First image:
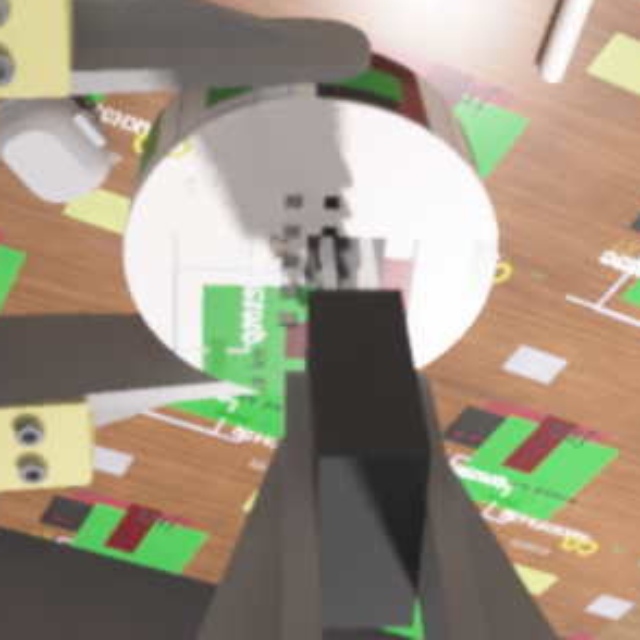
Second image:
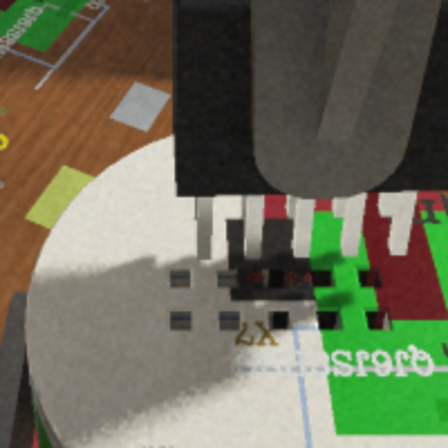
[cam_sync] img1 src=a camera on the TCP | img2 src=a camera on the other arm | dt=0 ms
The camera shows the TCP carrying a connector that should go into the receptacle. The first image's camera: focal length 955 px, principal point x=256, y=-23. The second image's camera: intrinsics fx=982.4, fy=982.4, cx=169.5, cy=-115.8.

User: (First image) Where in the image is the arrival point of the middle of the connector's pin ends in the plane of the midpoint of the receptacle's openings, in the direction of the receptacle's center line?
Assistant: x=340, y=277

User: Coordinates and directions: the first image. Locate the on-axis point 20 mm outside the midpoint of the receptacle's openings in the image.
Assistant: x=315, y=378

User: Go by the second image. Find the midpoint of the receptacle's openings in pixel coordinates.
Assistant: x=276, y=297

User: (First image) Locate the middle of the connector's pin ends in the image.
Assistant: x=342, y=302

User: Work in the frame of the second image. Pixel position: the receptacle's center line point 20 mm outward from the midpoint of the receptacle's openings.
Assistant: x=288, y=160

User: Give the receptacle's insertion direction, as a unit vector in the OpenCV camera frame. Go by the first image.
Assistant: [0.01, -0.41, 0.91]

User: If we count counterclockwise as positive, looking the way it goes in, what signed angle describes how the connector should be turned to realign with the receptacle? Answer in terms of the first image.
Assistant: -2°

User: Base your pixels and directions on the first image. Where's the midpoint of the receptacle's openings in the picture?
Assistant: x=309, y=263

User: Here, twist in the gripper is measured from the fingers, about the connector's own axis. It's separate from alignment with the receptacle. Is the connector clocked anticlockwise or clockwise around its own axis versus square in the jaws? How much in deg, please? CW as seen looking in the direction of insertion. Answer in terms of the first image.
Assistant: 0°

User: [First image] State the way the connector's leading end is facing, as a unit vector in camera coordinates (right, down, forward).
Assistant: [0.01, -0.41, 0.91]

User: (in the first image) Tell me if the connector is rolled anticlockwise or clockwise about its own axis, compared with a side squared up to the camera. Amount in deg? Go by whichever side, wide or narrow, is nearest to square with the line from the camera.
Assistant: clockwise, 7°

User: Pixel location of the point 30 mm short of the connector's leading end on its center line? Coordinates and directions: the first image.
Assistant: x=363, y=506

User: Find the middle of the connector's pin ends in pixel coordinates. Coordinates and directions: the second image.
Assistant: x=297, y=231

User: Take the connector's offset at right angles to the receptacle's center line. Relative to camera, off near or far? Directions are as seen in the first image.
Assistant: Far

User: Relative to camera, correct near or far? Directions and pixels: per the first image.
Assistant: Near

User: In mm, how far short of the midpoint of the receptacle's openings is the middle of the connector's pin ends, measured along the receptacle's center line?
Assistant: 4.7 mm

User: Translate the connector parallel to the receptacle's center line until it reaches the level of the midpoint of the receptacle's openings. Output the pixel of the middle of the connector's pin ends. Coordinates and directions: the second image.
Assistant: x=294, y=261
